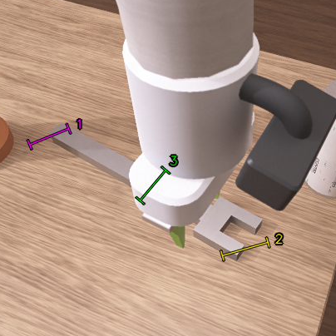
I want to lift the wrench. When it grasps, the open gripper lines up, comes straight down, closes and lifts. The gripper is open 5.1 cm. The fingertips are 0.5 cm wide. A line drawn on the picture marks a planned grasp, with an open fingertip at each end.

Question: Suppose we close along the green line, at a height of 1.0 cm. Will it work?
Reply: Yes
